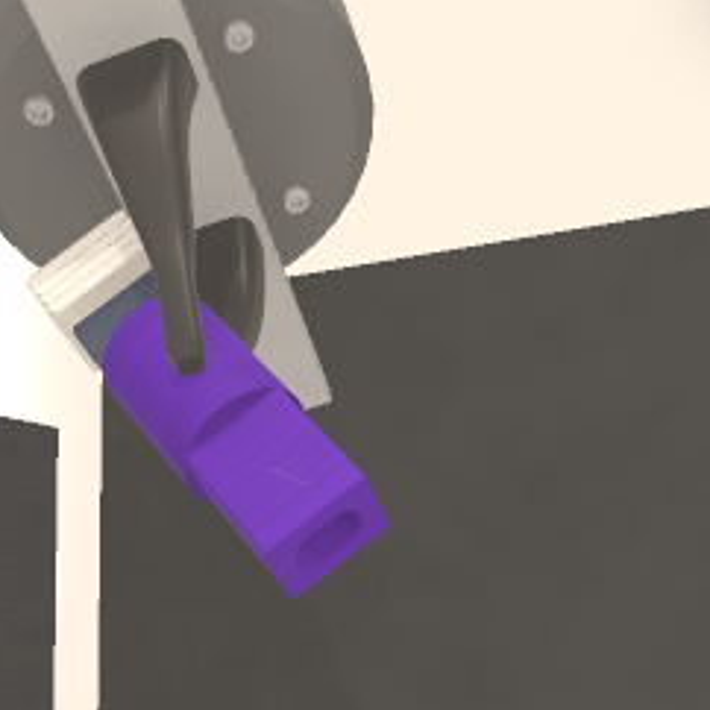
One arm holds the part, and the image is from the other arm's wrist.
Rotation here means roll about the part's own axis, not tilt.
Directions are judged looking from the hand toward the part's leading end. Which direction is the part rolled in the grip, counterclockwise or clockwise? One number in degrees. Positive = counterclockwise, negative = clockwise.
-5
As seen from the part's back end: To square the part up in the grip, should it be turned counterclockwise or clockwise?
Counterclockwise
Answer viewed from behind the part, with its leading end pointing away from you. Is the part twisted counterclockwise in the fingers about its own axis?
No
